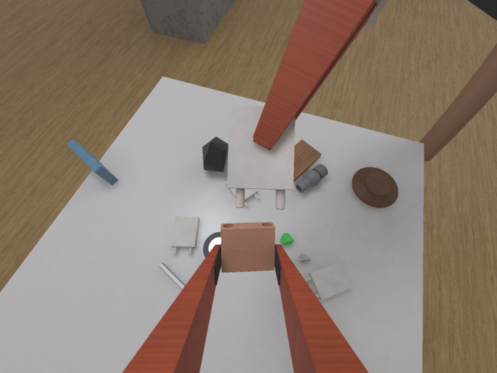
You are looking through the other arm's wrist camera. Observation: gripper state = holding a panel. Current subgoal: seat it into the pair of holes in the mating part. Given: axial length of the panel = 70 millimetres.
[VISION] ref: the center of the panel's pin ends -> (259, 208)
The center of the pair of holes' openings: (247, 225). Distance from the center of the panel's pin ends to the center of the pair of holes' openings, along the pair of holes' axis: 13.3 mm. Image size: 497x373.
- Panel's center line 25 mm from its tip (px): (260, 172)
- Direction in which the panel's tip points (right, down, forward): [-0.03, 1.00, 0.00]
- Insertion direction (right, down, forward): [0.00, 0.98, 0.20]
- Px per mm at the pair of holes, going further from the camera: 0.5
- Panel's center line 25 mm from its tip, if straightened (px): (260, 172)

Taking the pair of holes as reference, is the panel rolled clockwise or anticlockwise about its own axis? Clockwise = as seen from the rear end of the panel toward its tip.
Clockwise

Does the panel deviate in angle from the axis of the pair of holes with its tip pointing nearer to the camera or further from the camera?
Nearer

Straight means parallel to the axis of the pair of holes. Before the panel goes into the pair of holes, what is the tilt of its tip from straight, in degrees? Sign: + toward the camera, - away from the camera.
+11°

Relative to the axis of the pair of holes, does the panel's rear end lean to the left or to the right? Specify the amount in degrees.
1 degree right

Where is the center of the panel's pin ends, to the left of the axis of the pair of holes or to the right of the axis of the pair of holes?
Right

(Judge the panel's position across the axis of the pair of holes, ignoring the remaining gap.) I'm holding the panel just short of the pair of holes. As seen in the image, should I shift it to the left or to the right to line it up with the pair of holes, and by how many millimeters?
To the left, 9 mm
